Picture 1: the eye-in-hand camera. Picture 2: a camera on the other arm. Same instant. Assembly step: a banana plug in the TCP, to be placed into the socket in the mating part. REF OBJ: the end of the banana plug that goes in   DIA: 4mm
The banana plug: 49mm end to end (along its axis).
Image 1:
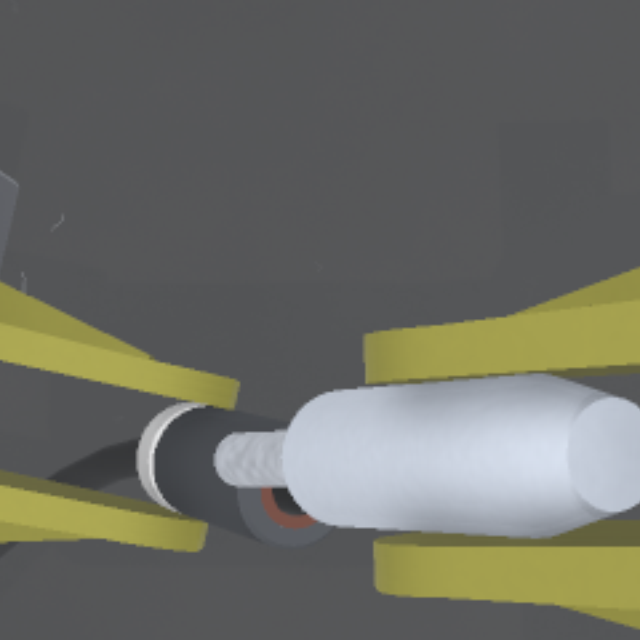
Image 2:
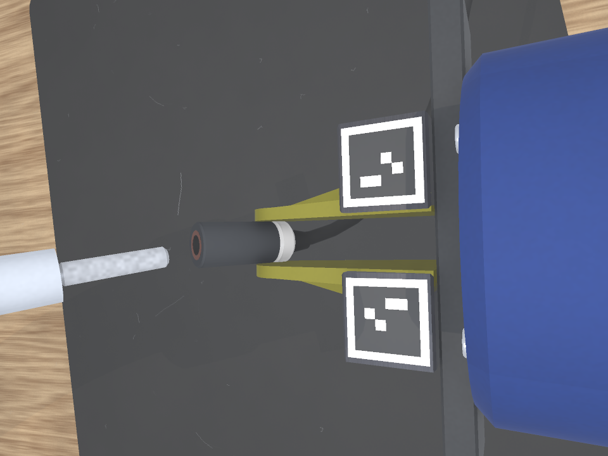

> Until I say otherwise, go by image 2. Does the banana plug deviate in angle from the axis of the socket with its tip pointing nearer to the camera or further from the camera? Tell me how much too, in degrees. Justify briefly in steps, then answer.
If it were straight, the banana plug would be seen about 75° from end-on
It's seen about 73° from end-on
Its rear end leans 75 - 73 = 2° nearer to the camera, so its tip points further from the camera
Answer: Further, 2°
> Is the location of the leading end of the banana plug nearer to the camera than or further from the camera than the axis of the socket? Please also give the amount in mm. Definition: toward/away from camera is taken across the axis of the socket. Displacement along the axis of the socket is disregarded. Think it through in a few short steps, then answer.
Image 2: tip at [166, 256], socket at [196, 245]
Image 1: tip at [236, 459], socket at [298, 488]
Let g be the gap along the axis, d the offset away from image 2's camera, and s the offset downward in image 2
s ≈ 2.0 mm
In image 2 it looks 5.5 mm out along the axis: 0.95 g + 0.32 d = 5.5
In image 1 it looks -5.0 mm out along the axis: 0.46 g + 0.88 d - 0.11 s = -5.0
Solving: g = 9.2 mm, d = -10.3 mm
Answer: Nearer, 10.3 mm
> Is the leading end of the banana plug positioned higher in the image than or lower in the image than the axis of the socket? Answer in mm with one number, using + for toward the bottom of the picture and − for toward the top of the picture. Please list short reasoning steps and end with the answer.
Tip at [166, 256], socket at [196, 245]
Gap along the axis ≈ 9.3 mm
Pushed straight in, it lands at [213, 253]
Its miss has a component of 9.4 px toward the bottom of the picture
Scale that way ≈ 4.63 px/mm
Offset = 9.4 / 4.63 = 2.0 mm
Answer: 2.0
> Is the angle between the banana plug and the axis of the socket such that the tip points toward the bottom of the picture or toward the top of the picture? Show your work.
Tip at [166, 256]
20 mm back along its center line: [44, 277]
If it were straight, that would be at [42, 263]
The difference has a component of 14.1 px toward the bottom of the picture
At about 6.11 px/mm, that's 14.1 / 6.11 = 2.3 mm
Its rear end leans asin(2.3 / 20) = 7° that way, so its tip points toward the top of the picture
Answer: Up
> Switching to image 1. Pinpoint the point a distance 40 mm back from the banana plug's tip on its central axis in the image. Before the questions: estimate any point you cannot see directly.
[523, 455]
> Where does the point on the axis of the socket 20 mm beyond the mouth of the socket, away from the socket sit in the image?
[418, 523]
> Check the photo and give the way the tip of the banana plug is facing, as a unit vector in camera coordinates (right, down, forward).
[-0.56, 0.03, 0.83]
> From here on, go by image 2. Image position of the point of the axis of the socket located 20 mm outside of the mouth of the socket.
[97, 249]
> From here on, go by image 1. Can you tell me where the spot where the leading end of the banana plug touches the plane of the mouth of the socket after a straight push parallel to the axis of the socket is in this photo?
[188, 446]
